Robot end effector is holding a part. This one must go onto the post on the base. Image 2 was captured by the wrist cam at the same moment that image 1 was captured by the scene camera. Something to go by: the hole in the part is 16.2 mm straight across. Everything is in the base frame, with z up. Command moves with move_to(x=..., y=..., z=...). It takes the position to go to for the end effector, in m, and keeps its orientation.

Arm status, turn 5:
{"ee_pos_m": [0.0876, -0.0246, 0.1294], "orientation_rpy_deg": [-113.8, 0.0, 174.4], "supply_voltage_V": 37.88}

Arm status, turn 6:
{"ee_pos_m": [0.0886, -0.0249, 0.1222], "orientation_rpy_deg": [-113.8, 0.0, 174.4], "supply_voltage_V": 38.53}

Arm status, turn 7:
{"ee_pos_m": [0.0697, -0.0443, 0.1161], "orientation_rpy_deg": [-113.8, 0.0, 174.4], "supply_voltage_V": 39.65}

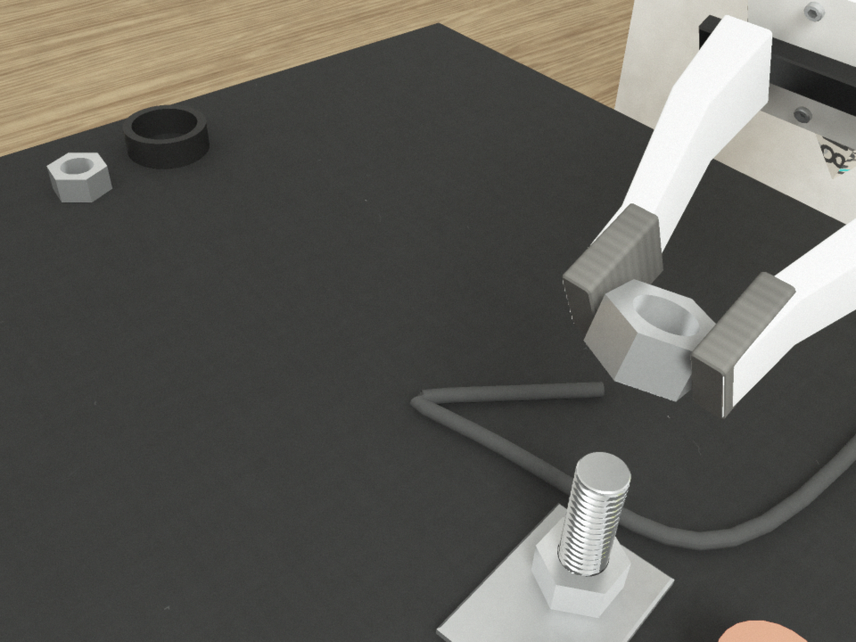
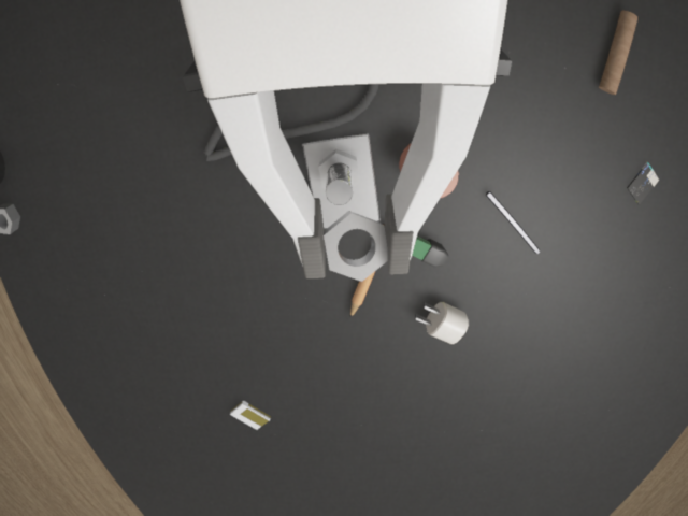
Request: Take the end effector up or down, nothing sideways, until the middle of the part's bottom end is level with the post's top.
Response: move_to(x=0.0697, y=-0.0443, z=0.0646)
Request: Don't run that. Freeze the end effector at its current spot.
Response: move_to(x=0.0697, y=-0.0443, z=0.1161)
